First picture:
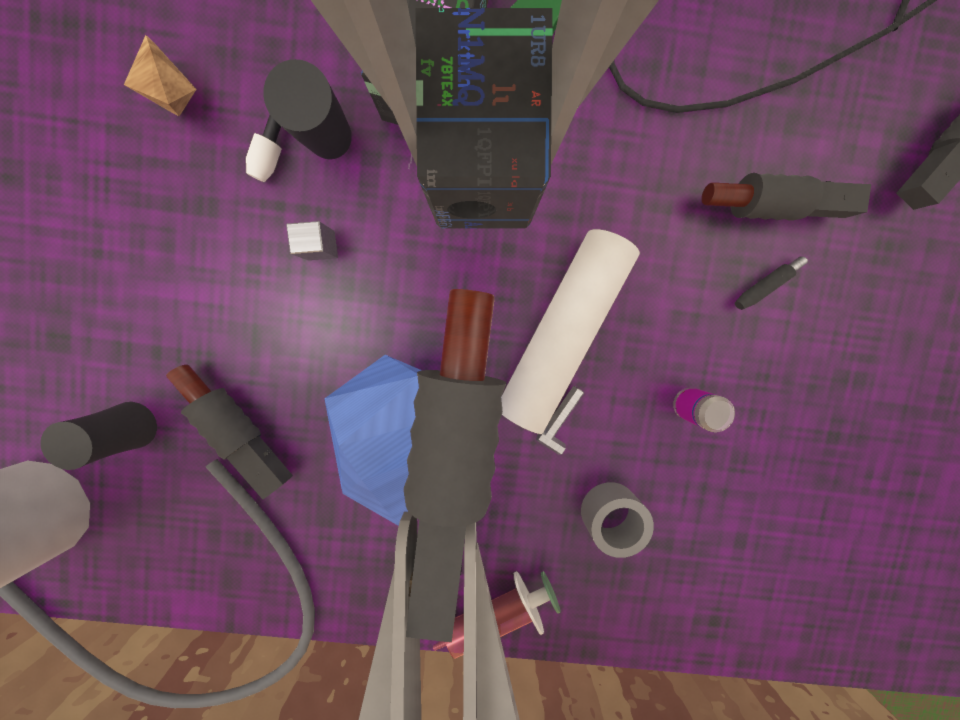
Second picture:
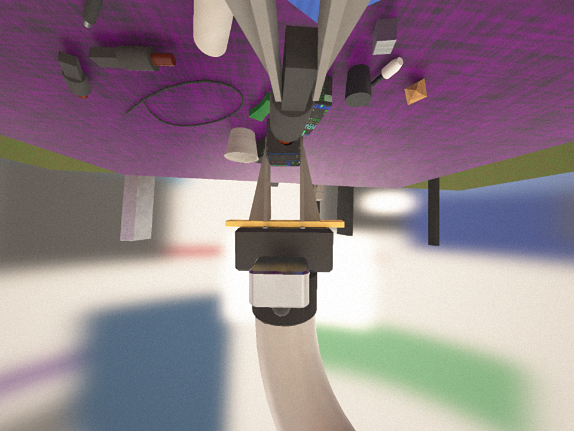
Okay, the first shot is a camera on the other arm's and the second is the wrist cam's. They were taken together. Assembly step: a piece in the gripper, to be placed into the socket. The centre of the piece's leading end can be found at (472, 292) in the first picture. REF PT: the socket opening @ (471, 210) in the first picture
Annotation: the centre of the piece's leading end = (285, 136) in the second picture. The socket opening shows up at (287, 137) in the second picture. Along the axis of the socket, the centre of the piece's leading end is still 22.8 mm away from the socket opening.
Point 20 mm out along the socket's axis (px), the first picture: (471, 285)
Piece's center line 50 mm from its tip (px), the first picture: (448, 485)
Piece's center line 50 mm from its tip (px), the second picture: (291, 101)
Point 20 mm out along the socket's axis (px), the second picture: (285, 128)
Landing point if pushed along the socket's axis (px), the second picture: (286, 145)
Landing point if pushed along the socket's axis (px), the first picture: (472, 200)
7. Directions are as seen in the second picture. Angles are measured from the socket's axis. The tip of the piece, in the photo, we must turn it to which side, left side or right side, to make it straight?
right
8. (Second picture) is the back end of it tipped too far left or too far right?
right
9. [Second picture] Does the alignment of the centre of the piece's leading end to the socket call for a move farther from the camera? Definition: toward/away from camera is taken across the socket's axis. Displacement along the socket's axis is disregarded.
Yes
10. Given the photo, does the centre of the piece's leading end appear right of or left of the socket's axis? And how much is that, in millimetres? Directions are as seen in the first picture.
Right, 0.1 mm
